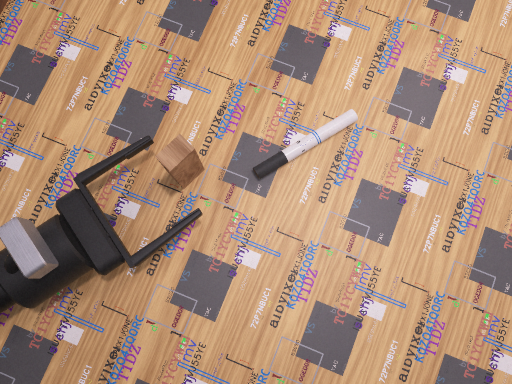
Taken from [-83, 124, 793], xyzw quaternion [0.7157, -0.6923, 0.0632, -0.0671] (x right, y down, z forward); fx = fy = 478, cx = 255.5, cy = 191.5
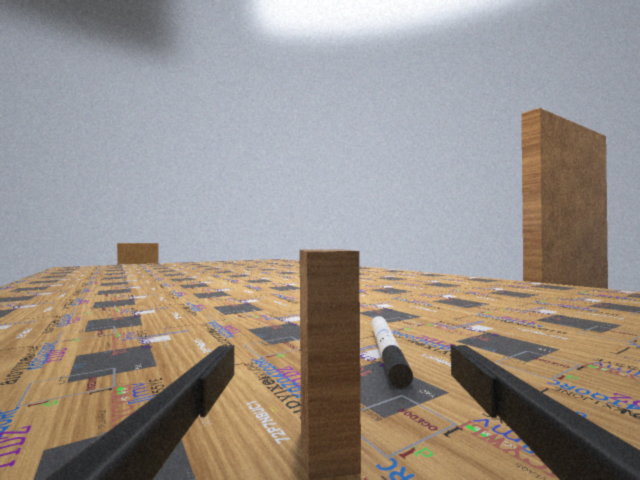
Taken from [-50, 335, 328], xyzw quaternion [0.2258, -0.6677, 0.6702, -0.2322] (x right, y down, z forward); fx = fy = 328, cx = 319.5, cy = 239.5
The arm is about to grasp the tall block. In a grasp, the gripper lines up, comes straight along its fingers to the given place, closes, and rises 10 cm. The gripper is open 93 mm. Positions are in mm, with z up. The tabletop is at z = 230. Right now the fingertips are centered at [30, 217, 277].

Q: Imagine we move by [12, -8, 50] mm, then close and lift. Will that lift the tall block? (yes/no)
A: yes

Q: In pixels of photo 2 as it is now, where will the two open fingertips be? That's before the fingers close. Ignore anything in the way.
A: [232, 244] and [428, 243]

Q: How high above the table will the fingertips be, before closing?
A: 97 mm

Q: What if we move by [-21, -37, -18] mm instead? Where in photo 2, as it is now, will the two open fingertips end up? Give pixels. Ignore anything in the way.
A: [324, 384] and [518, 384]

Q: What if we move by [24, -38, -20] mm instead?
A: [262, 367] and [426, 367]

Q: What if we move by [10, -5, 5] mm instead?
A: [230, 340] and [430, 339]

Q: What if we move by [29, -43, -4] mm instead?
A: [263, 335] and [420, 335]

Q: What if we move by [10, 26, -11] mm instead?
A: [162, 402] and [402, 402]

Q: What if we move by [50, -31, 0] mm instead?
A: [225, 327] and [380, 326]

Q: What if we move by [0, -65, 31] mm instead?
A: [324, 275] and [482, 274]

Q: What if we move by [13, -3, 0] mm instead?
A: [223, 351] and [424, 351]
